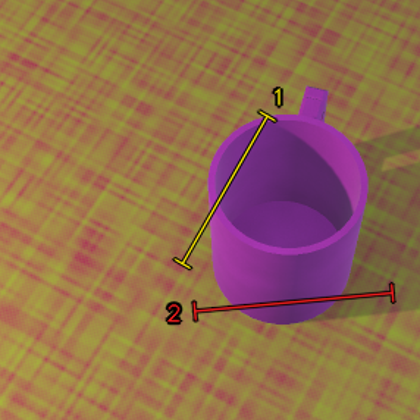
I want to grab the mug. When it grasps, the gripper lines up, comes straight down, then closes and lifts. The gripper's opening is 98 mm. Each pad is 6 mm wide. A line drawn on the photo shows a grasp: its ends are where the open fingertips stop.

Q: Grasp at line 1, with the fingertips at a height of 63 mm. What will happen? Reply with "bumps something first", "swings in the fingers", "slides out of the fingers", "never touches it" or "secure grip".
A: slides out of the fingers
